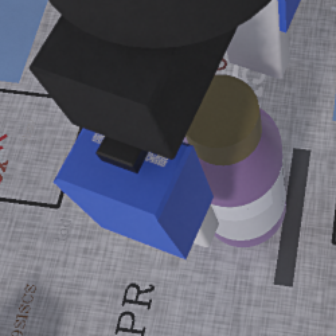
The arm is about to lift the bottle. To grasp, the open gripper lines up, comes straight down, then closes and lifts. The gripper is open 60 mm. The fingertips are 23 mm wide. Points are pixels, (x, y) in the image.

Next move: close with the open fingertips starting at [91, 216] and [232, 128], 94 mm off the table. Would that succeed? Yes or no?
No
